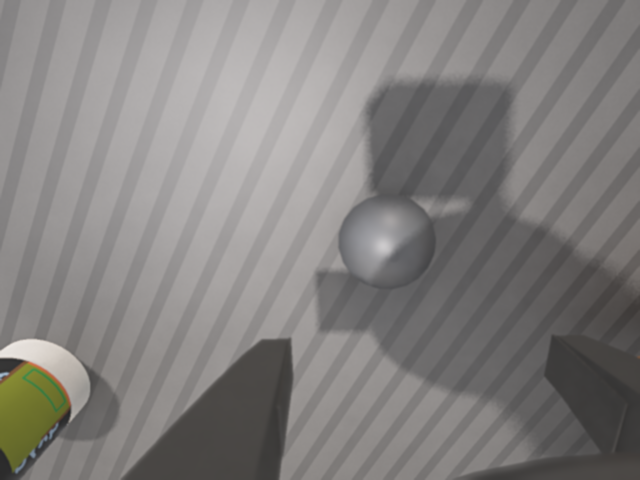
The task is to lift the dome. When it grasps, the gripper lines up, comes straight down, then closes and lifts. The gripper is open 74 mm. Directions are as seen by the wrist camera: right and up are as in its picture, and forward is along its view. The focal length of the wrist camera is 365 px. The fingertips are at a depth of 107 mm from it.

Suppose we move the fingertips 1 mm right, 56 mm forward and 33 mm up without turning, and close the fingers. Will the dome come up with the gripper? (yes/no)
yes

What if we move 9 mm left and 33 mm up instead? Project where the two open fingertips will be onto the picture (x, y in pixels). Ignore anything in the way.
[262, 247] and [516, 242]

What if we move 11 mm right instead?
[328, 358] and [584, 355]

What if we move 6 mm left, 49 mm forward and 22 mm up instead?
[287, 270] and [460, 267]

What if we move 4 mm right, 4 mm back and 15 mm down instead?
[305, 414] and [570, 412]
